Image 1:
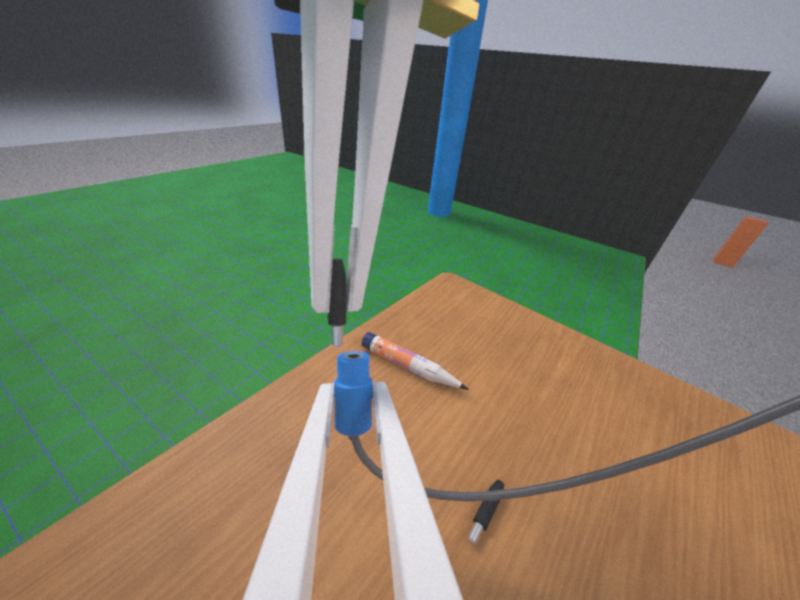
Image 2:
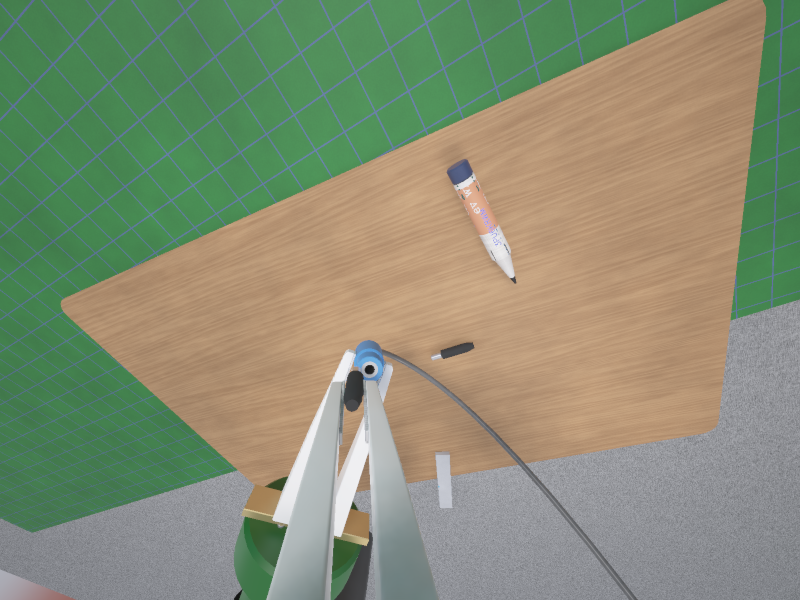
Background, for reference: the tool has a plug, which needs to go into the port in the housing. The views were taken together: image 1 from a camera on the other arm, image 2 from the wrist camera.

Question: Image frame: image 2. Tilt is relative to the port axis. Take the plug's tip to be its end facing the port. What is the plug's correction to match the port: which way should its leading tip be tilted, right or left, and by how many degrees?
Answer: Left, 2 degrees

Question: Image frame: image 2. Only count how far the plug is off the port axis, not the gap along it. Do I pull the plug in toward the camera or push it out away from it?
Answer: Push it out away from the camera, 1.8 mm.

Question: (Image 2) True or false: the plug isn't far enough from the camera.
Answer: True

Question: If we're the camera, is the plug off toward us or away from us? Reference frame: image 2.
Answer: toward us

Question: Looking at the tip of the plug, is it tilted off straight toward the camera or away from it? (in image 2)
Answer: Toward

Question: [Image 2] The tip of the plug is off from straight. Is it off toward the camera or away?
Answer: toward

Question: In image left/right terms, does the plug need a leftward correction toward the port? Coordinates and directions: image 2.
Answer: No
